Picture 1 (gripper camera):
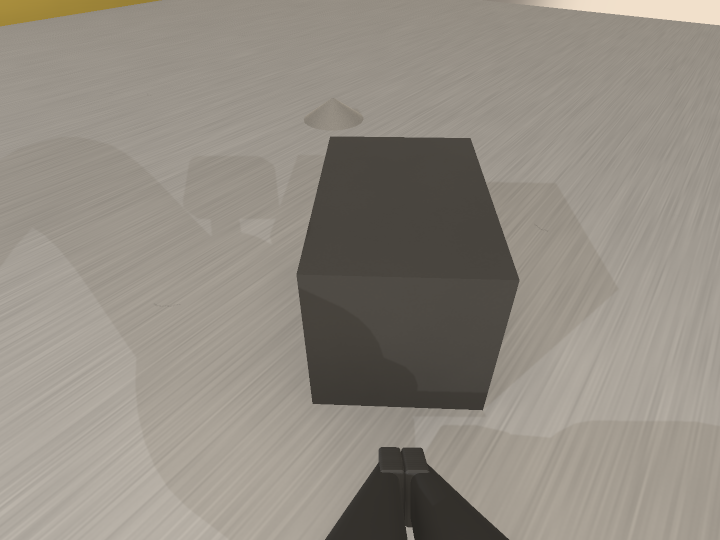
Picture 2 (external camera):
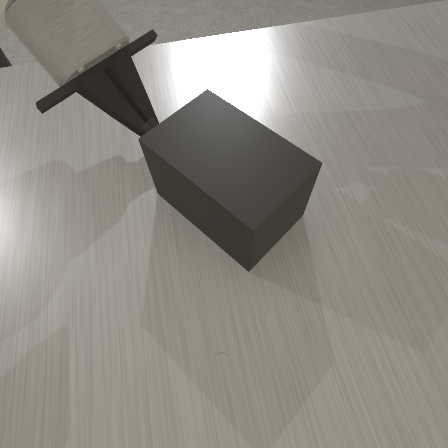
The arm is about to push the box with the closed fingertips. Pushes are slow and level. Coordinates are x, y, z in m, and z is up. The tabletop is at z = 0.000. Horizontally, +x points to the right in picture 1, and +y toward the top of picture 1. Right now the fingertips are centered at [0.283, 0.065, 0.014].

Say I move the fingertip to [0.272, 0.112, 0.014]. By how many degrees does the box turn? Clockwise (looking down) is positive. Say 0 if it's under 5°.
7
